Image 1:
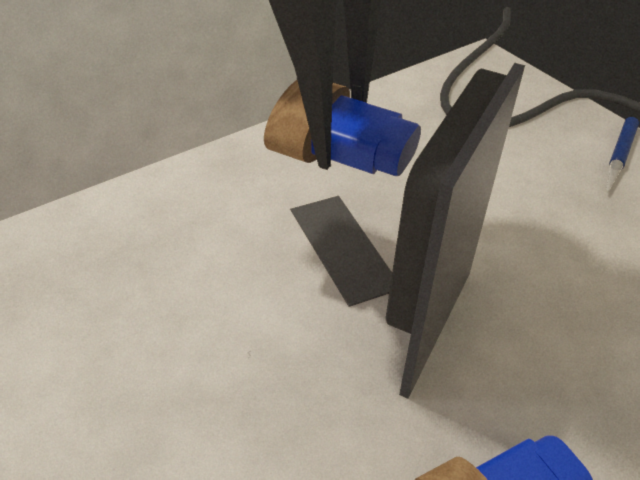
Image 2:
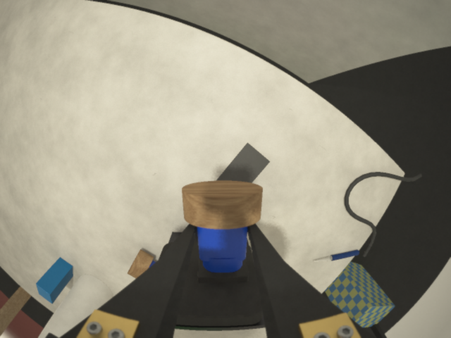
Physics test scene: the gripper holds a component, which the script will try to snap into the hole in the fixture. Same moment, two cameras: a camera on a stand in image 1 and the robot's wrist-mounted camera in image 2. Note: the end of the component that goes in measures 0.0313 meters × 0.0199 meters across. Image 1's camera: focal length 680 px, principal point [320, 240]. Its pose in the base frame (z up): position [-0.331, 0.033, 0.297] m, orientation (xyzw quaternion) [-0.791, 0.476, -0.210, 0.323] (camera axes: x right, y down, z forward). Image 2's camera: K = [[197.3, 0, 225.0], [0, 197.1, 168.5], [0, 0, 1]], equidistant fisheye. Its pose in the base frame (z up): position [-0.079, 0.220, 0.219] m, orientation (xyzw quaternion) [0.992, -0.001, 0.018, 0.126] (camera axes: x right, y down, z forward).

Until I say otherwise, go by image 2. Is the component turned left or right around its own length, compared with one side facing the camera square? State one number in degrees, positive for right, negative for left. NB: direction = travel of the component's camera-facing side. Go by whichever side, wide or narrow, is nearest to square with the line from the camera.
0
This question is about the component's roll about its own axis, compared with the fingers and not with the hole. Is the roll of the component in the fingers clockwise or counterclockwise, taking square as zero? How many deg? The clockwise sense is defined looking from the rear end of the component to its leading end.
counterclockwise, 1°
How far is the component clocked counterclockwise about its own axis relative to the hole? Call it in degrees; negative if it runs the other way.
-1
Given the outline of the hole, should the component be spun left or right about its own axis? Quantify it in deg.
right, 1°
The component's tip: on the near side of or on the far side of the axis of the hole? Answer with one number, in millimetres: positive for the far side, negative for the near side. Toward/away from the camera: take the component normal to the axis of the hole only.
-12.1
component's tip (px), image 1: [409, 150]
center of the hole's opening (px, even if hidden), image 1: [429, 177]
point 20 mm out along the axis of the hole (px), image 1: [391, 165]
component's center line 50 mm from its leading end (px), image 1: [316, 120]
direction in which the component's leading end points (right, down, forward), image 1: [0.89, 0.34, -0.31]
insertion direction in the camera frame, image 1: [0.89, 0.34, -0.31]
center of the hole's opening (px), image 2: [222, 265]
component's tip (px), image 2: [222, 264]
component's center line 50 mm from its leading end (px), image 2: [222, 209]
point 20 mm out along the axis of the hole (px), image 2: [222, 247]
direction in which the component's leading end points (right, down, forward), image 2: [0.00, 0.97, 0.25]
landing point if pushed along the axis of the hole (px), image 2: [222, 274]
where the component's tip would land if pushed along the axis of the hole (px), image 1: [432, 158]
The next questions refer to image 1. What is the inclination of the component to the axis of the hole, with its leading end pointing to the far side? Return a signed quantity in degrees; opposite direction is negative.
0
